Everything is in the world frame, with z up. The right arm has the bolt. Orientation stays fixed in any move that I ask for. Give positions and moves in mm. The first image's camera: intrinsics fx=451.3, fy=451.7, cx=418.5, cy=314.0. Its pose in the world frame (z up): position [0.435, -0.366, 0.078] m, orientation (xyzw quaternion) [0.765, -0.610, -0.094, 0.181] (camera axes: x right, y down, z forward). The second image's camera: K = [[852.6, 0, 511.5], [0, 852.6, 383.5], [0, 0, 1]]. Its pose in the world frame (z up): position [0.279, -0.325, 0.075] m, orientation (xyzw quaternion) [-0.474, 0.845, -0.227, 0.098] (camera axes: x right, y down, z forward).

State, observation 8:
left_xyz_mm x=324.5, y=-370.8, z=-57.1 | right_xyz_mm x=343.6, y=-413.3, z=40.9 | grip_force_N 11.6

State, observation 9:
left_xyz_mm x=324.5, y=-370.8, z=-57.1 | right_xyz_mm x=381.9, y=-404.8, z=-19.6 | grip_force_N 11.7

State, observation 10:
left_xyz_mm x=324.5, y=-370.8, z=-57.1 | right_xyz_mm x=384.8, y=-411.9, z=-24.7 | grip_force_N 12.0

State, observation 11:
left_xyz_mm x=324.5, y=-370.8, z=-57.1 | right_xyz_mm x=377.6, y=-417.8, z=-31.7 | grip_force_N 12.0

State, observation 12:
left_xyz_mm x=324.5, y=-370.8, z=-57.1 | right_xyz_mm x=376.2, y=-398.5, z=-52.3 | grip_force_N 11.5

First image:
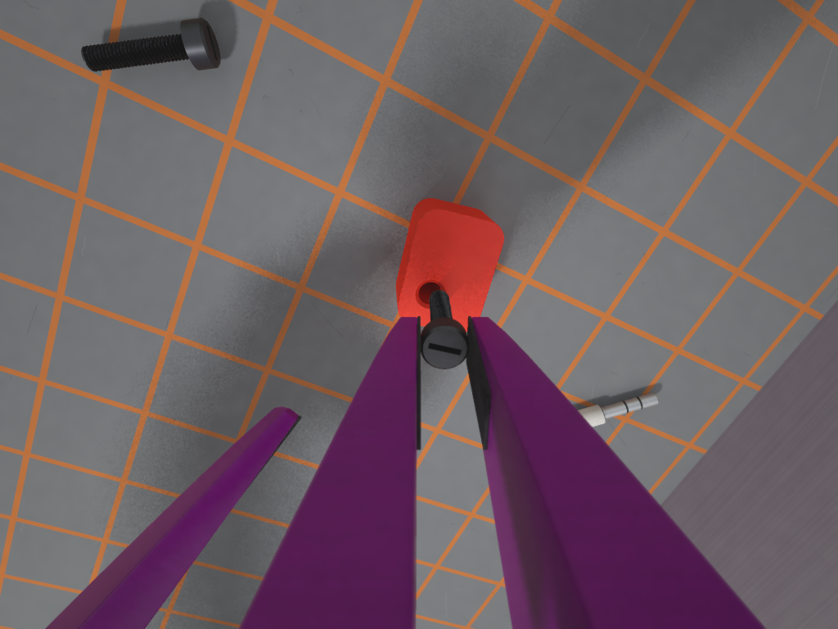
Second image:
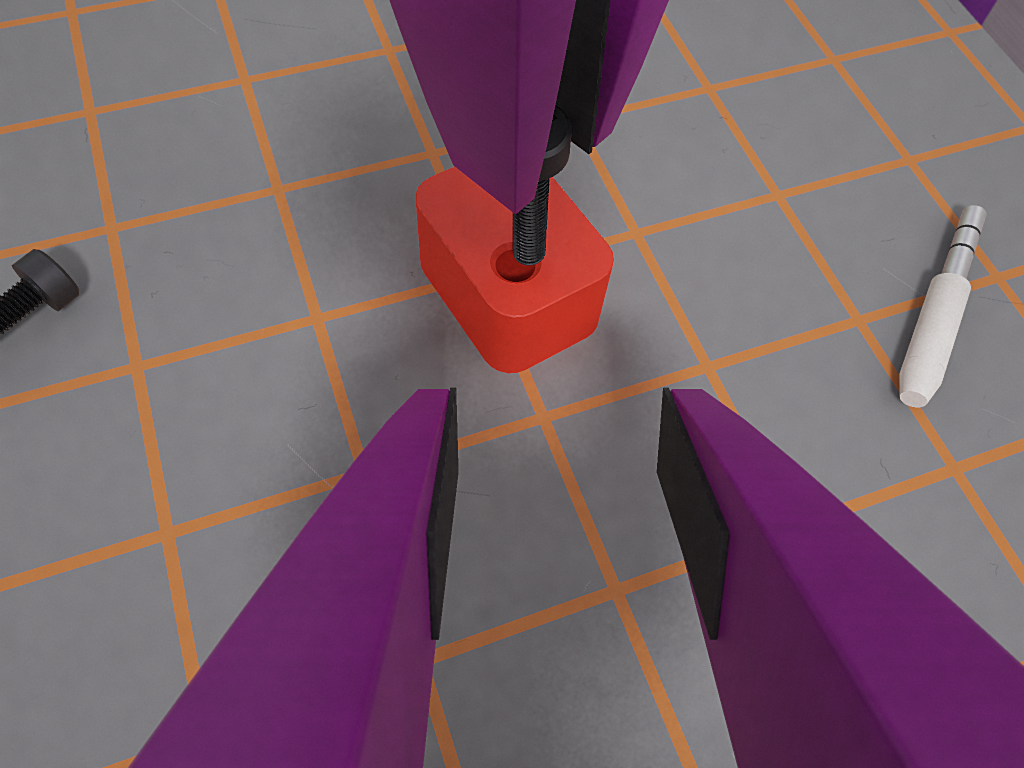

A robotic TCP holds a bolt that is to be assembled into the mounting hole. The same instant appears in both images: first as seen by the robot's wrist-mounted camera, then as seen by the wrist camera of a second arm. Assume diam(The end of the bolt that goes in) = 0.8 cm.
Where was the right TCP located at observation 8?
x=343.6, y=-413.3, z=40.9

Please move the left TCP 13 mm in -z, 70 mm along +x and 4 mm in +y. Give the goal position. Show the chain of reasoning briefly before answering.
Now at x=324.5, y=-370.8, z=-57.1
Move by x=70.0, y=4.0, z=-13.0
x: 324.5 + 70.0 = 394.5
y: -370.8 + 4.0 = -366.8
z: -57.1 - 13.0 = -70.1
Answer: x=394.5, y=-366.8, z=-70.1

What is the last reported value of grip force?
11.5 N

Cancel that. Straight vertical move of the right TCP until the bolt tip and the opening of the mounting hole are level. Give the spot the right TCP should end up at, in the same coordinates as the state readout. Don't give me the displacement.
x=376.2, y=-398.5, z=-54.3
